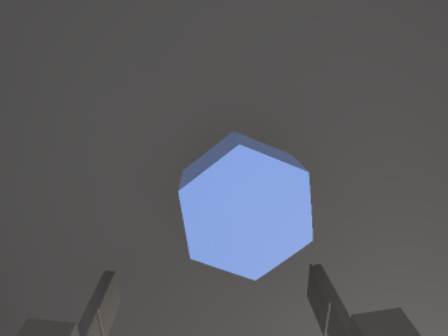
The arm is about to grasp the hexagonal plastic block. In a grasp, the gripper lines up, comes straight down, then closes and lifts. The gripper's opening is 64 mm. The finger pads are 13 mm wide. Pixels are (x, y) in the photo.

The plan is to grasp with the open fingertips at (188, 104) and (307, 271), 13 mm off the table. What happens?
It's held firmly, and lifts cleanly.
